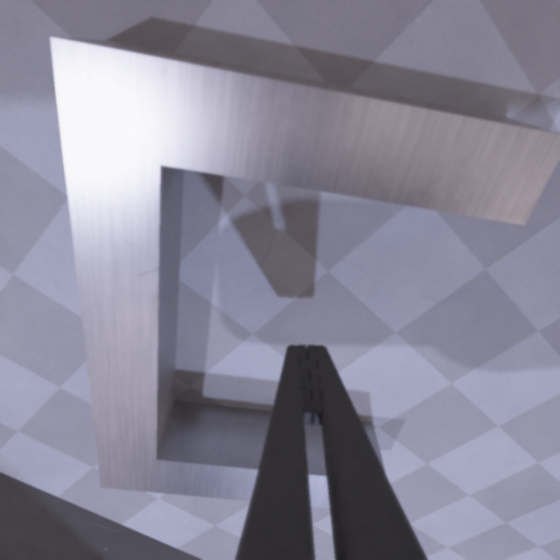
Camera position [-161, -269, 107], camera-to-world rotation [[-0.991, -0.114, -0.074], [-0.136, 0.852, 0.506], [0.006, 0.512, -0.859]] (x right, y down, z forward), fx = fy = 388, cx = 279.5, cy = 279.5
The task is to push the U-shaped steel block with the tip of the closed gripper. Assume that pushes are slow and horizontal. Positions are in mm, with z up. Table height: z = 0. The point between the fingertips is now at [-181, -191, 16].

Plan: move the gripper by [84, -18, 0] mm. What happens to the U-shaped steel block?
It slides along with almost no turn.

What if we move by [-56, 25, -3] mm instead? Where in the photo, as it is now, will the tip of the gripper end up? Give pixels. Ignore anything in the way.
[446, 413]
